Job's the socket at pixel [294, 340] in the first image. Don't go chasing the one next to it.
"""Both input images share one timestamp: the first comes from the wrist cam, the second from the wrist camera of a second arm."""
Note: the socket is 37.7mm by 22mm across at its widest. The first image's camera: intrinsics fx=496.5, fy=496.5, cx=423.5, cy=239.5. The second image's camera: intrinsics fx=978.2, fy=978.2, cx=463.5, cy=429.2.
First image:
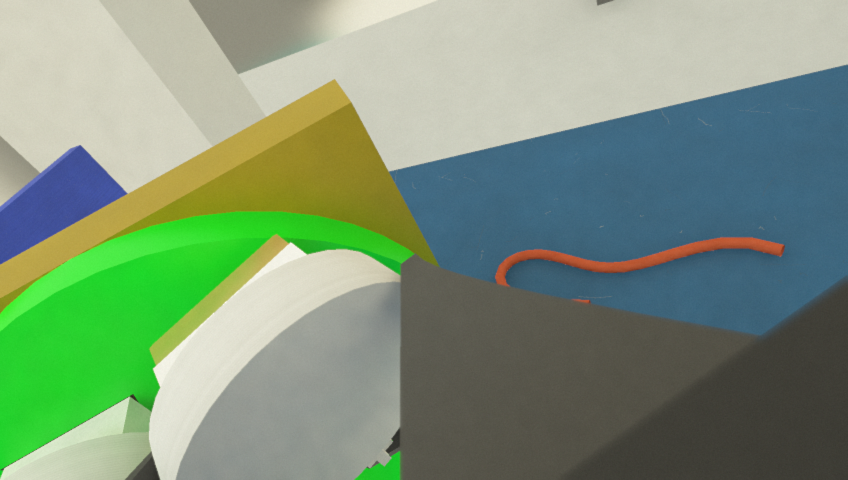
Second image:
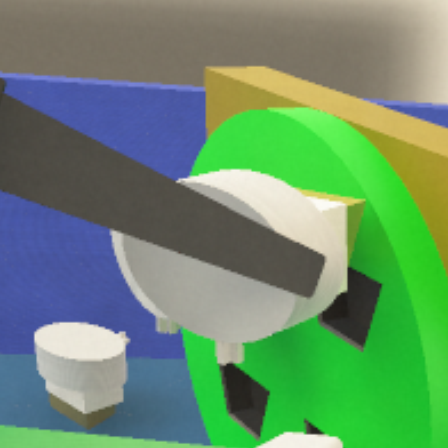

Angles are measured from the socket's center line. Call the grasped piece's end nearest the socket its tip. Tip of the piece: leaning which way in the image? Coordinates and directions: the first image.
Left

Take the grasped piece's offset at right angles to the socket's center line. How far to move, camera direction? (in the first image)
19.4 mm away from the camera.

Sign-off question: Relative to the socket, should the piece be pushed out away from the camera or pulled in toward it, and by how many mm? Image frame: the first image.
Out away from the camera, 19.4 mm

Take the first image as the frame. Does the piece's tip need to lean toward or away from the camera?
It needs to lean toward the camera.

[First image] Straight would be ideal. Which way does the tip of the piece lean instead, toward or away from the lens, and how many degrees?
Away from the lens, 9.8°

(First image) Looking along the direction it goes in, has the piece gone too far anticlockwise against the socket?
Yes

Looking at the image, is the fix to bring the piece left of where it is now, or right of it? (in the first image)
The fix is to bring it right.

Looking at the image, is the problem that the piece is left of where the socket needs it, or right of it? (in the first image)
It's left of it.

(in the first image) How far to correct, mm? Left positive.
-12.0 mm
